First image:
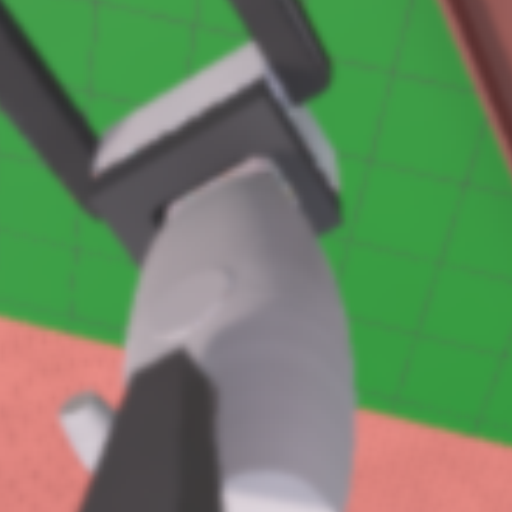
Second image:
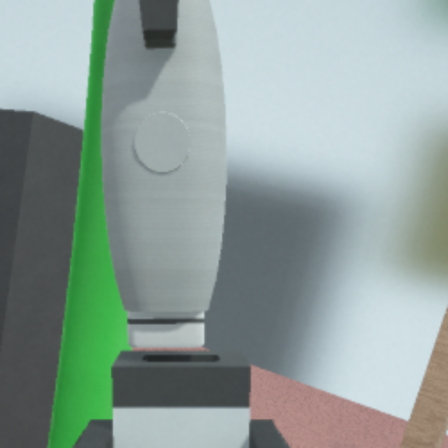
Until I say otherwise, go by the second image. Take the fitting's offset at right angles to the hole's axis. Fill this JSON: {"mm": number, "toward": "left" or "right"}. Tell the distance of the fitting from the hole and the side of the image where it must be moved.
{"mm": 3, "toward": "right"}
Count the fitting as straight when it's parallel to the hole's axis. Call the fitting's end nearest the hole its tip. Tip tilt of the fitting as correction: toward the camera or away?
As correction, the tip should be tilted 2° away from the camera.
